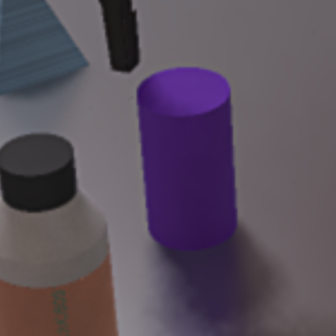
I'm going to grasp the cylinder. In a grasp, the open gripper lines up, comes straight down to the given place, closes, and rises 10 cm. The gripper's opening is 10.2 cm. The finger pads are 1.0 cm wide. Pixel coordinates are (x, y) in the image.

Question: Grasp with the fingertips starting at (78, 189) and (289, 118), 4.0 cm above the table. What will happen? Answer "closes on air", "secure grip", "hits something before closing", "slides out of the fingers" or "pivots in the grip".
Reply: secure grip
